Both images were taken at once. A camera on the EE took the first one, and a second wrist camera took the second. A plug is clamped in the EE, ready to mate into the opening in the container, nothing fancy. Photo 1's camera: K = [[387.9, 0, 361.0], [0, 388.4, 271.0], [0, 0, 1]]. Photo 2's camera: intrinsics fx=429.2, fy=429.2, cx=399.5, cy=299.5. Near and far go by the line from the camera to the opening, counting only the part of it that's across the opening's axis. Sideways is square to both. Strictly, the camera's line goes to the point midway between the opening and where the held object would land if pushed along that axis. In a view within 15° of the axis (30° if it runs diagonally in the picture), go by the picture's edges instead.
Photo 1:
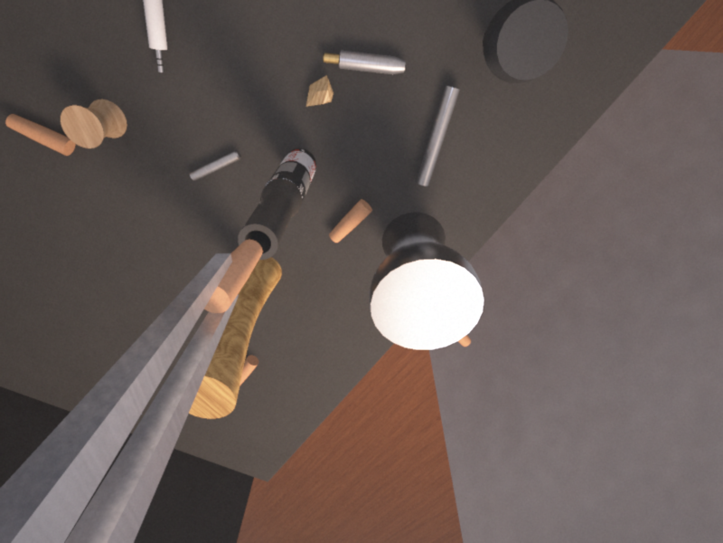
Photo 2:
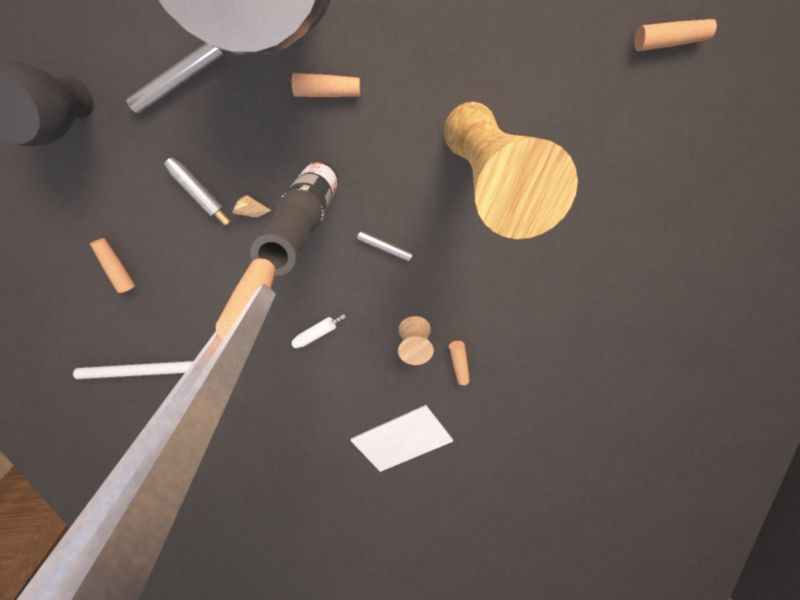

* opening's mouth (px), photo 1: [257, 242]
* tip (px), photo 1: [251, 249]
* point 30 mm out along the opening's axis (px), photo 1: [239, 276]
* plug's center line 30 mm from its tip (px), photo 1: [223, 285]
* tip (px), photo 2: [262, 269]
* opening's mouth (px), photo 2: [273, 255]
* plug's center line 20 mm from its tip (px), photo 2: [250, 297]
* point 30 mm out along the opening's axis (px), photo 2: [251, 289]
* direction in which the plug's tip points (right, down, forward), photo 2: [-0.04, -0.57, 0.82]
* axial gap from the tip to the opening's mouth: 10.8 mm
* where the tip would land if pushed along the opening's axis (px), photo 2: [269, 258]
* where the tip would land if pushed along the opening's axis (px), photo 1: [257, 238]

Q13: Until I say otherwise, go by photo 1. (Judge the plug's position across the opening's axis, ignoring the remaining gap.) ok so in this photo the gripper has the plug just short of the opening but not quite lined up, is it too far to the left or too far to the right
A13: too far to the left

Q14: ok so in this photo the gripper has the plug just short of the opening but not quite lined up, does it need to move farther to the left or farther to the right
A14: farther to the right

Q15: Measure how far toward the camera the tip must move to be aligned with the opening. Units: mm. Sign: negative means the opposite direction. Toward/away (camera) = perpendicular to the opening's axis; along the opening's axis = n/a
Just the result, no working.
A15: -1.8

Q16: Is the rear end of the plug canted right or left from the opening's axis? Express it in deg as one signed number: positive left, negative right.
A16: 5

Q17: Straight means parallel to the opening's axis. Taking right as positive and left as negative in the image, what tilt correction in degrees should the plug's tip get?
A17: -5°
